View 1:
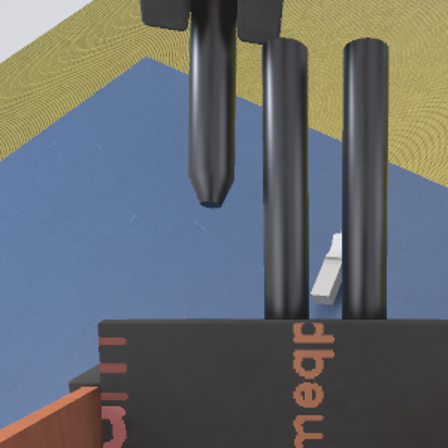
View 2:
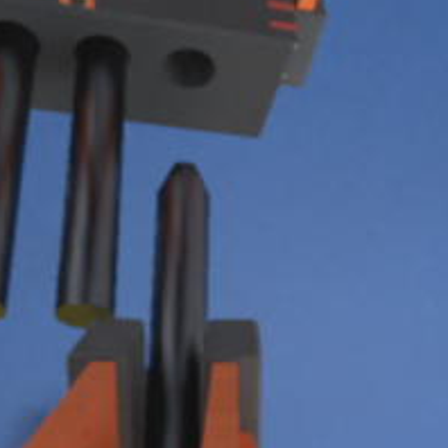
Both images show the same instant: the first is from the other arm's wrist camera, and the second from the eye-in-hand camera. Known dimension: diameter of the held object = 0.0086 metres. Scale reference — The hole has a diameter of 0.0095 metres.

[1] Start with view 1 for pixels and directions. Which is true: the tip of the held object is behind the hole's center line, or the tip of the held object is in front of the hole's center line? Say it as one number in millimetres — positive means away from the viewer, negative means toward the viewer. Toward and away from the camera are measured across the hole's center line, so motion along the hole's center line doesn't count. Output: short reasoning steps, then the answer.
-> View 1: tip at (210, 204), hole at (209, 319)
View 2: tip at (184, 168), hole at (188, 69)
Let g be the gap along the axis, d the offset away from view 1's camera, and s the offset to the right in view 1
s ≈ 0.7 mm
In view 1 it looks 21.5 mm out along the axis: 1.0 g = 21.5
In view 2 it looks 15.1 mm out along the axis: 0.71 g + 0.7 d + 0.06 s = 15.1
Solving: g = 21.5 mm, d = -0.3 mm
Final answer: -0.3

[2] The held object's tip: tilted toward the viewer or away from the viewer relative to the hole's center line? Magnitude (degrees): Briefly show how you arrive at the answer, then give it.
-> Tip at (210, 204)
30 mm back along its center line: (213, 45)
If it were straight, that would be at (207, 36)
The difference has a component of 7.2 px away from the viewer
At about 3.14 px/mm, that's 7.2 / 3.14 = 2.3 mm
Its back end leans asin(2.3 / 30) = 4° that way, so its tip points toward the viewer
Final answer: toward, 4°

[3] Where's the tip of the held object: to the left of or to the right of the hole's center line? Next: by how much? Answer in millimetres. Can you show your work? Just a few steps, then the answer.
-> Tip at (210, 204), hole at (209, 319)
Gap along the axis ≈ 21.5 mm
Pushed straight in, it lands at (213, 319)
Its miss has a component of 3.5 px to the right
Scale that way ≈ 5.34 px/mm
Offset = 3.5 / 5.34 = 0.7 mm
Final answer: right, 0.7 mm
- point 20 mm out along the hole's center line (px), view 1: (207, 213)
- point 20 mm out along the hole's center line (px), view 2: (188, 162)
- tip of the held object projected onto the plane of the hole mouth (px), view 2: (184, 67)

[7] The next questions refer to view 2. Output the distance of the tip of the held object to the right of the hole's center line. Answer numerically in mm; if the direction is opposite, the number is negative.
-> -0.7

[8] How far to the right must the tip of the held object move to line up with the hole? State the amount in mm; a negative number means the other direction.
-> 0.7

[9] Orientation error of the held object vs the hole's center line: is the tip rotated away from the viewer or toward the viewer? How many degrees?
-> toward, 5°

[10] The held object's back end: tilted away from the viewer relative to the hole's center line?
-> yes
